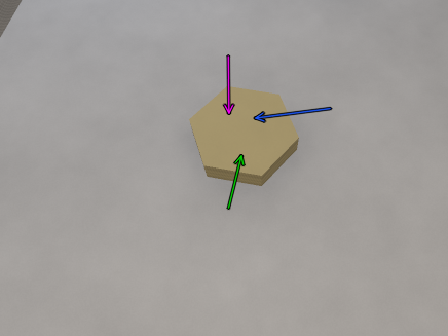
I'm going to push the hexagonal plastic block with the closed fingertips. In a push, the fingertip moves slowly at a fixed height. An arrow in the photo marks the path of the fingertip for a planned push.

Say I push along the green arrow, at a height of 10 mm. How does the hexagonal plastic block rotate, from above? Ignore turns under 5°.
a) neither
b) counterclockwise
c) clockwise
a

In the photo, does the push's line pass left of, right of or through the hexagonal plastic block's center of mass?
Through it

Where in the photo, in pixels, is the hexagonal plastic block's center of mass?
(243, 134)

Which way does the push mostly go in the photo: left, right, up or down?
up
